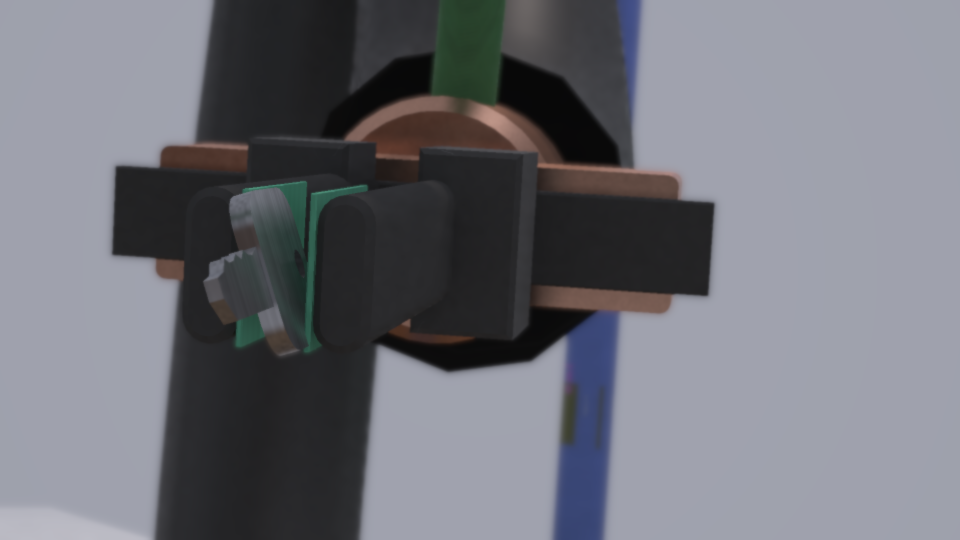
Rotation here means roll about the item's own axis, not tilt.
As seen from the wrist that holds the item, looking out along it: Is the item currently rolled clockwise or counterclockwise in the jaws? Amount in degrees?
Clockwise, 20°
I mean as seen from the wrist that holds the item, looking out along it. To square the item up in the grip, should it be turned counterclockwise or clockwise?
Counterclockwise
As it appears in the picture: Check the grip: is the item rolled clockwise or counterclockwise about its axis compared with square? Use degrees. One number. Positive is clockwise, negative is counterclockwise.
-20
